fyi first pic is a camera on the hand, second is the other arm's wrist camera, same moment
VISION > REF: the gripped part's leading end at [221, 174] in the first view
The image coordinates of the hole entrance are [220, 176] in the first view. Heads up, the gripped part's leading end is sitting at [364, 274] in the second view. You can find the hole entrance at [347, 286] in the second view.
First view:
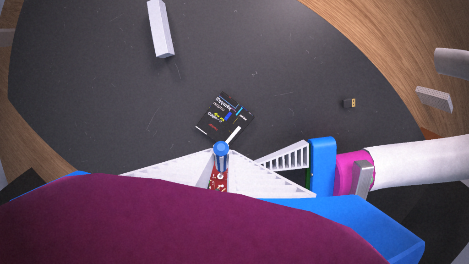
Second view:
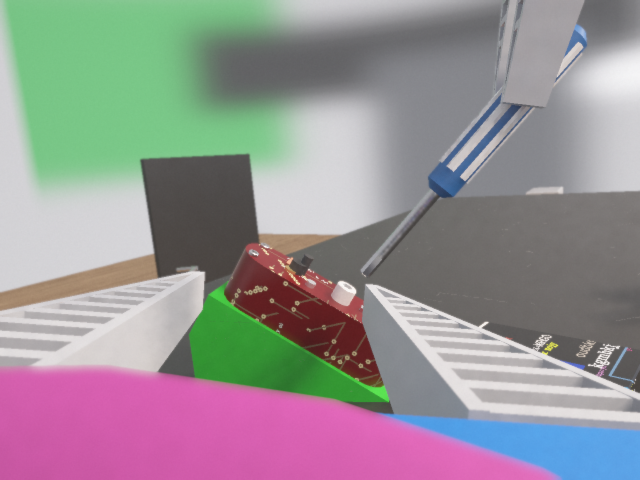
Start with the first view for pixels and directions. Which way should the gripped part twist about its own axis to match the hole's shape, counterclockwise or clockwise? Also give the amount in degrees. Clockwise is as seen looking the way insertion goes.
Unclear from this view: somewhere between 32° clockwise and 31° counterclockwise. A closer look or another angle would help.
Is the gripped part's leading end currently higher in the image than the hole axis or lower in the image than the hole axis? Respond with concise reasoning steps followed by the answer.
Leading end at [221, 174], hole at [220, 176]
Gap along the axis ≈ 8.9 mm
Pushed straight in, it lands at [222, 174]
Its miss has a component of 2.1 px toward the top of the picture
Scale that way ≈ 0.68 px/mm
Offset = 2.1 / 0.68 = 3.1 mm
So: higher
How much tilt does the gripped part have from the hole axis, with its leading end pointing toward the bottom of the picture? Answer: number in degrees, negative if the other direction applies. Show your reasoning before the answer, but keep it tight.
Leading end at [221, 174]
50 mm back along its center line: [221, 166]
If it were straight, that would be at [221, 174]
The difference has a component of 7.8 px toward the top of the picture
At about 0.88 px/mm, that's 7.8 / 0.88 = 8.9 mm
Its tail end leans asin(8.9 / 50) = 10° that way, so its leading end points toward the bottom of the picture
So: 10
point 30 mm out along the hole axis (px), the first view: [219, 176]
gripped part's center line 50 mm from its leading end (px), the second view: [447, 178]
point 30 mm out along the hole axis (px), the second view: [383, 225]
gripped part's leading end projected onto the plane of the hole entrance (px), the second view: [354, 292]
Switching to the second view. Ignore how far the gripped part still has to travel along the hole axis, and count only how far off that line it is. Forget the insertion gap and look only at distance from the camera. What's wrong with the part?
Too close to the camera.
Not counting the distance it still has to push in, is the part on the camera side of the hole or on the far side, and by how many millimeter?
On the camera side, 2.1 mm.
